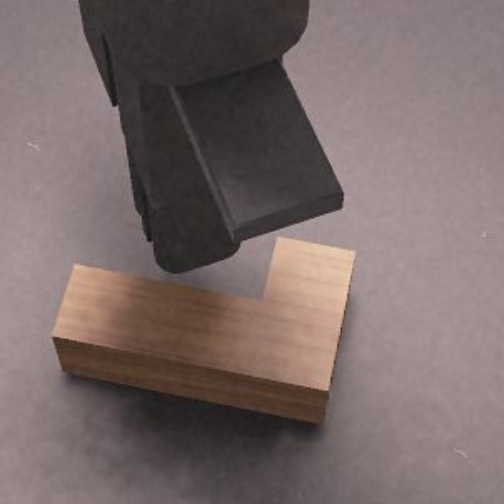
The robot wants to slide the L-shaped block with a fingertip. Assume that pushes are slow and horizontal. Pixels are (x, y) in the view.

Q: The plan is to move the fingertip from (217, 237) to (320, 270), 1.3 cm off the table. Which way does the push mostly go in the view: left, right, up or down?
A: right

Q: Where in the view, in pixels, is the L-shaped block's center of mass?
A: (222, 333)

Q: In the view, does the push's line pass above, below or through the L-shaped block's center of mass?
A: Above it

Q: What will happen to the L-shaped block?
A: It slides, and turns clockwise by about 35° (seen from above).
